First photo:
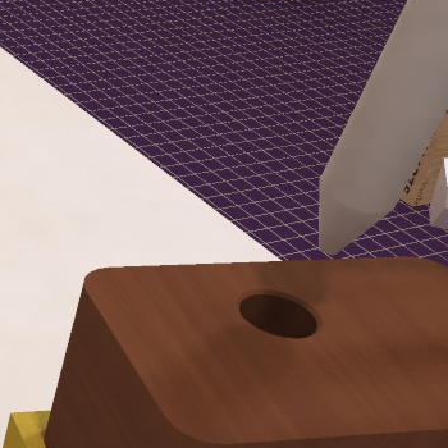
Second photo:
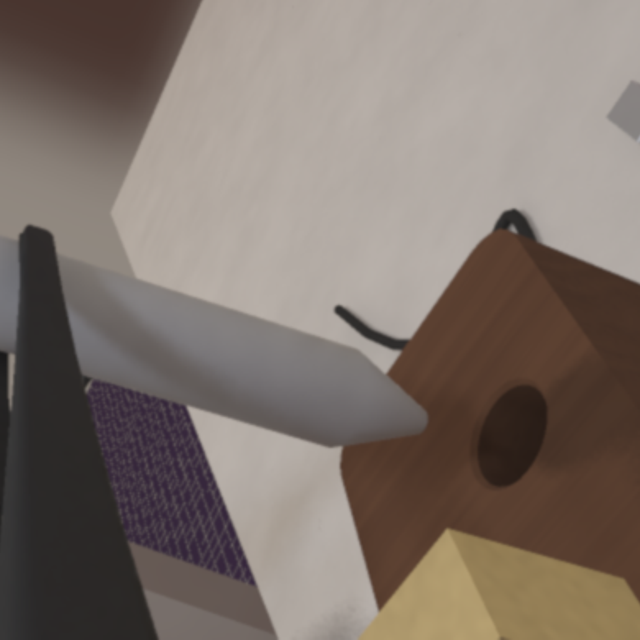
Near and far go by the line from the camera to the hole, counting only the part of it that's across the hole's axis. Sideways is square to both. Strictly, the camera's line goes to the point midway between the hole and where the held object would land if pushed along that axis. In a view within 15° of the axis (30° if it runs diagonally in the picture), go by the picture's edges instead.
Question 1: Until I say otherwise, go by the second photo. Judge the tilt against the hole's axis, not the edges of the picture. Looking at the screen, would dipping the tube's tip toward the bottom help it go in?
Yes
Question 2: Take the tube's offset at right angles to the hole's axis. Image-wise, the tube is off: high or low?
Low
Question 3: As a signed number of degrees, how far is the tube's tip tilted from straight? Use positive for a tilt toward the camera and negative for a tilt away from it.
-5°
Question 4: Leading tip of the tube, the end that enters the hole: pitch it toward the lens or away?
Toward the lens
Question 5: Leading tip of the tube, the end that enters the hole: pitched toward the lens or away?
Away
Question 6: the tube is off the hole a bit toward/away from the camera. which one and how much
toward, 4.4 mm
